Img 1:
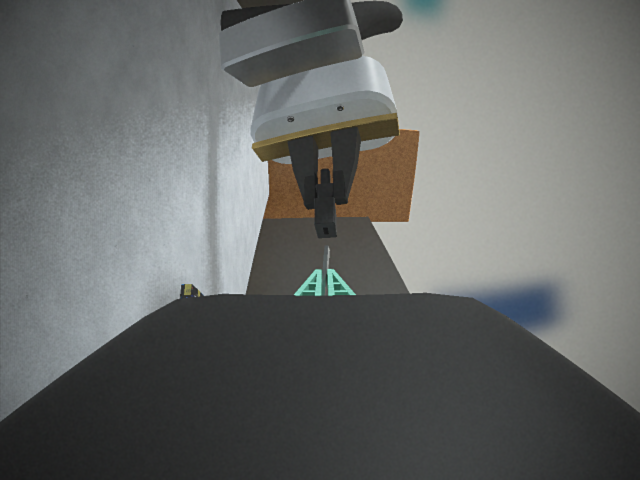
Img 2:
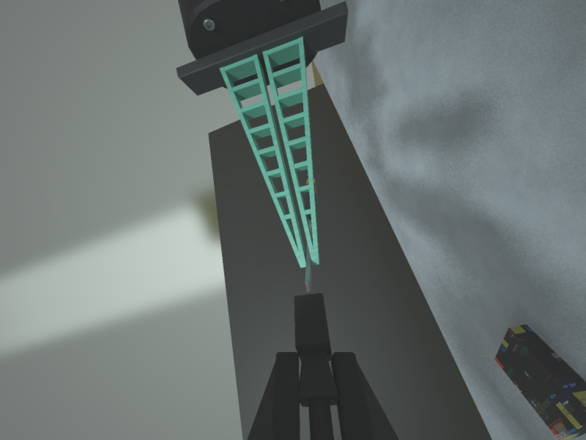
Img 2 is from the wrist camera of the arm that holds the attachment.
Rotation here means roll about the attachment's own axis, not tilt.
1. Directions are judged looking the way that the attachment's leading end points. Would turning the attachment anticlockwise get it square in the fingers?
no

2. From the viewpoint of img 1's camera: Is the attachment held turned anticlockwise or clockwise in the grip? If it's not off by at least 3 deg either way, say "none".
clockwise
